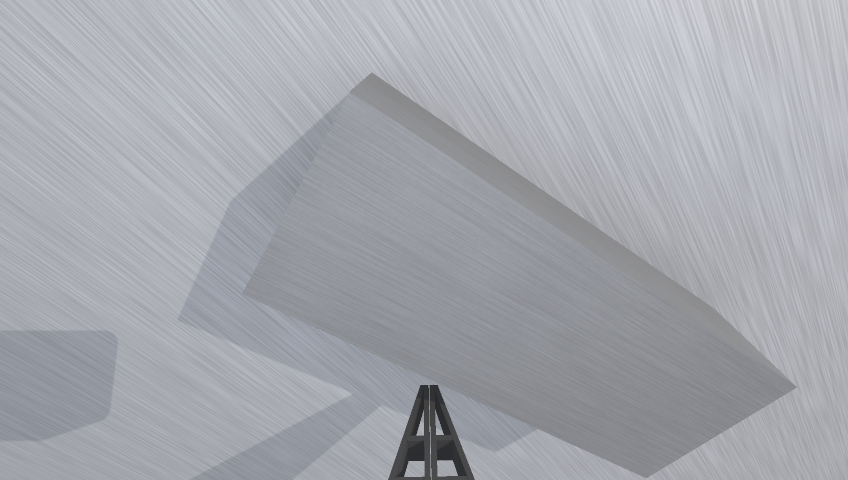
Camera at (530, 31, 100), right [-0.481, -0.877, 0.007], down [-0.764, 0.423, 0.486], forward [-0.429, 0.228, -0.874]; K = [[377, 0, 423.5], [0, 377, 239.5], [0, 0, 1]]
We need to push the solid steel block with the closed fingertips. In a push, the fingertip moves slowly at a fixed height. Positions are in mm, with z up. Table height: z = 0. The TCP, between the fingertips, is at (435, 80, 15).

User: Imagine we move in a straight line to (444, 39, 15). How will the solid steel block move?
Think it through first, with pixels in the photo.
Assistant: The push goes from (429, 394) to (536, 331).
In the photo, it goes mostly right.
The center of mass is at (527, 302).
The push's line passes below the center of mass.
Pushing right, below the center of mass, turns it counterclockwise.
Answer: It slides, and turns counterclockwise by about 20° (seen from above).

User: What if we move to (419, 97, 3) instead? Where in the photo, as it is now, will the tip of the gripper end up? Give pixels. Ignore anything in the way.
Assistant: (410, 406)

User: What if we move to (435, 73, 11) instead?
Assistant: (448, 376)
